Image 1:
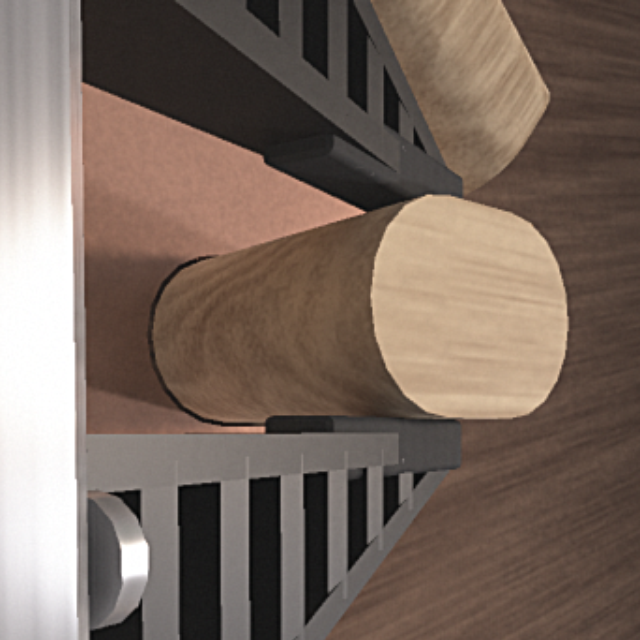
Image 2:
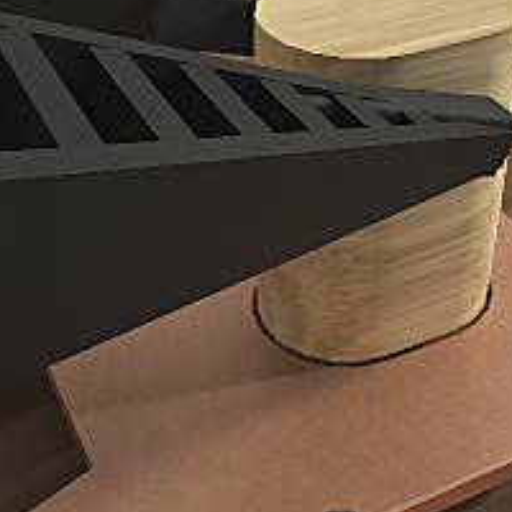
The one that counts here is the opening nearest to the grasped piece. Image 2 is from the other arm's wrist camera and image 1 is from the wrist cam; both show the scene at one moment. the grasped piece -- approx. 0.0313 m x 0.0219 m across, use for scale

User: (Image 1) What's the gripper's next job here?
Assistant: It's lined up and straight, so slide it straight in.
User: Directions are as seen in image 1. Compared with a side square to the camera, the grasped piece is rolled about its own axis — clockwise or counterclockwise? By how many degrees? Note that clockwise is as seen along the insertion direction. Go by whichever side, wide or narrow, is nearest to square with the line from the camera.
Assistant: 10° clockwise
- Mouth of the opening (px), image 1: (252, 343)
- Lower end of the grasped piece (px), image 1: (252, 343)
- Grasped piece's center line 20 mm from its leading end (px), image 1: (347, 330)
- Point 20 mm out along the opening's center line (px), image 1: (346, 330)
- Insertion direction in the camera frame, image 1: [-0.66, -0.03, 0.75]
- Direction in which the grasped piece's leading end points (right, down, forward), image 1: [-0.66, -0.03, 0.75]
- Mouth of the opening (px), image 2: (372, 292)
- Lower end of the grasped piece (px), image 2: (373, 291)
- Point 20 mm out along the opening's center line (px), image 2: (382, 164)
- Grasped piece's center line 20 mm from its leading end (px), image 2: (382, 163)
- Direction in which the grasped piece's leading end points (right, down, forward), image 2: [-0.01, 0.84, 0.54]
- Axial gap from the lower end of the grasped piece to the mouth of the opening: 0.02 cm
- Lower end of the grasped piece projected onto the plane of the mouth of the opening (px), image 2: (372, 292)
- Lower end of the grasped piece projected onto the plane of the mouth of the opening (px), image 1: (252, 343)
